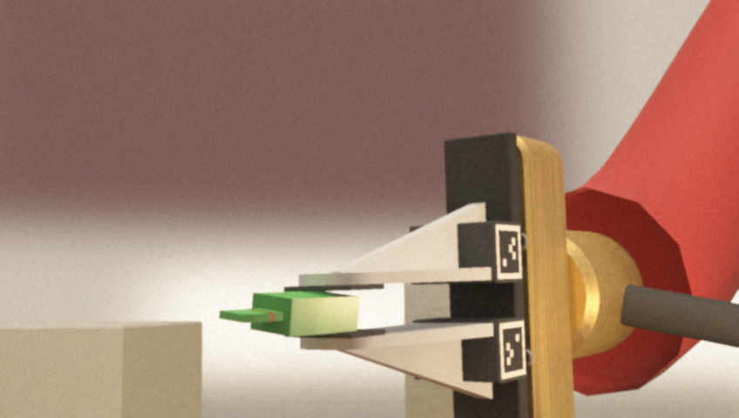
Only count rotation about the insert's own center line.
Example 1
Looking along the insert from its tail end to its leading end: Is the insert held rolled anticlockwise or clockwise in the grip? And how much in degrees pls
7 deg anticlockwise
